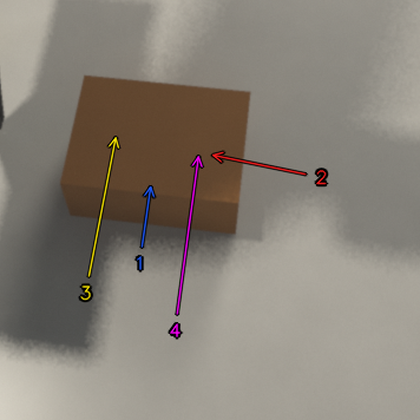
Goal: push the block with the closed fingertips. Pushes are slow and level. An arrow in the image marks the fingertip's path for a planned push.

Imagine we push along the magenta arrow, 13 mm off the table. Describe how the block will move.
It slides, and turns counterclockwise by about 35° (seen from above).
